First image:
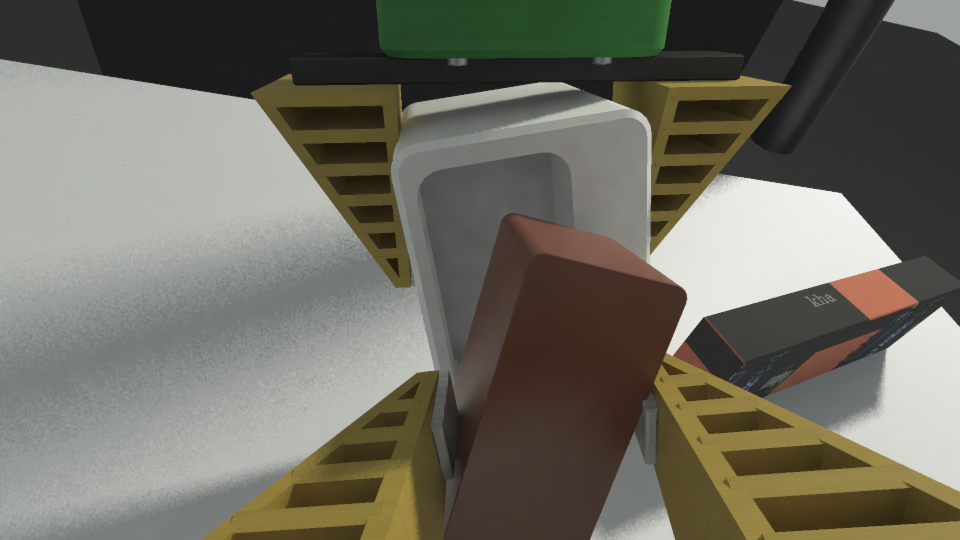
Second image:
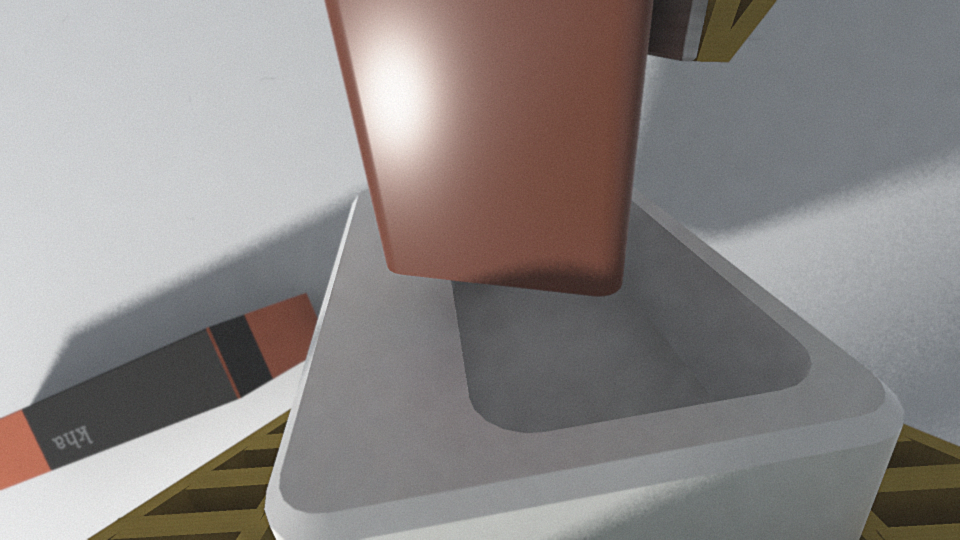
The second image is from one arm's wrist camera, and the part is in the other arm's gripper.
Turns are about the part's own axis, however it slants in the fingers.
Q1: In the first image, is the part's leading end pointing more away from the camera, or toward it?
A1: Away
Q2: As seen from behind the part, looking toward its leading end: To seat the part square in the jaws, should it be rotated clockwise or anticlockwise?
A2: Anticlockwise
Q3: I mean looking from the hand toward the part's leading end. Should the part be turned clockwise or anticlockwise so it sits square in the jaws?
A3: Anticlockwise
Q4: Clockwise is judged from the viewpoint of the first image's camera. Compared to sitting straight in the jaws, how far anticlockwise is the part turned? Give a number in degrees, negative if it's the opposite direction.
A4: -23
